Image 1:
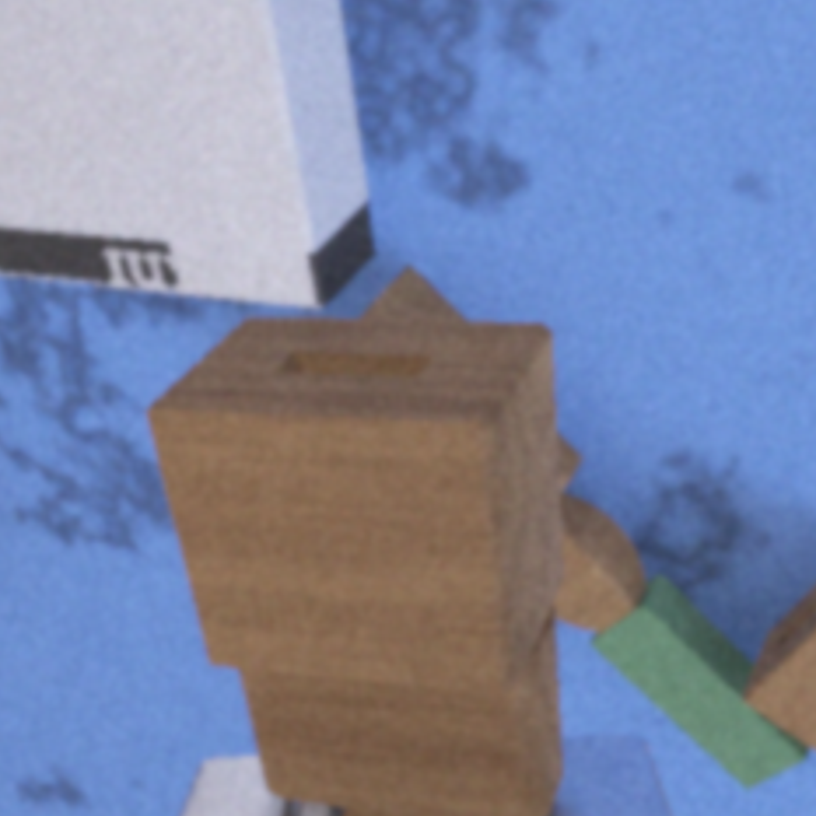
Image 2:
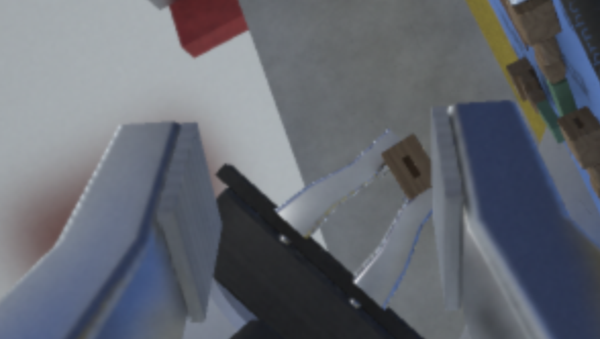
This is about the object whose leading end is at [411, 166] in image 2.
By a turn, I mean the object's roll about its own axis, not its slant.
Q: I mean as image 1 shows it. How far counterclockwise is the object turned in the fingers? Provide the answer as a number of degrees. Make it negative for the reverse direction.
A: -17

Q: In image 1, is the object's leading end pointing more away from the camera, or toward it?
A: Toward
